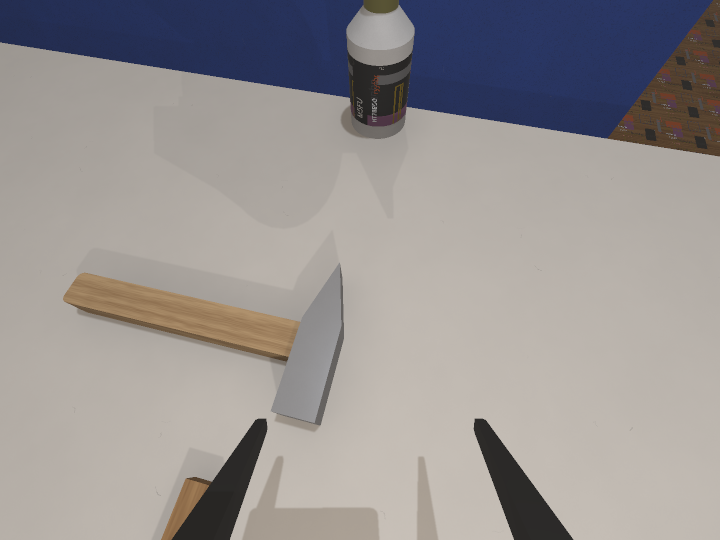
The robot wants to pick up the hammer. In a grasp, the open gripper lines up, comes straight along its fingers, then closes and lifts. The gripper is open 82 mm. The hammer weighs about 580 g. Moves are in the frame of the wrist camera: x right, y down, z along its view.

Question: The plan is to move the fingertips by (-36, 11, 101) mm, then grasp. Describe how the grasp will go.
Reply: It's held firmly, and lifts cleanly.

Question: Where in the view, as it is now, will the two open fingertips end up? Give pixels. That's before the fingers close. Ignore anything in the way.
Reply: (254, 374) and (372, 374)

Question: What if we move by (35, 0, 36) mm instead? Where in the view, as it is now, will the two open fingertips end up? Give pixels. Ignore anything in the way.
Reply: (355, 391) and (520, 391)
